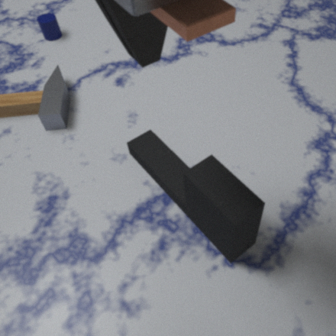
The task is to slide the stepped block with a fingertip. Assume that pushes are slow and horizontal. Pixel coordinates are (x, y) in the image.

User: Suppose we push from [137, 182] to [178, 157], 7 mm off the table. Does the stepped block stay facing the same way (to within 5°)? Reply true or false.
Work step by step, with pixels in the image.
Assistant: In the image, it goes mostly right.
The center of mass is at [203, 196]. Projected to the push's height, it's at [203, 207].
The push's line passes above the center of mass.
Pushing right, above the center of mass, turns it clockwise.
Answer: false
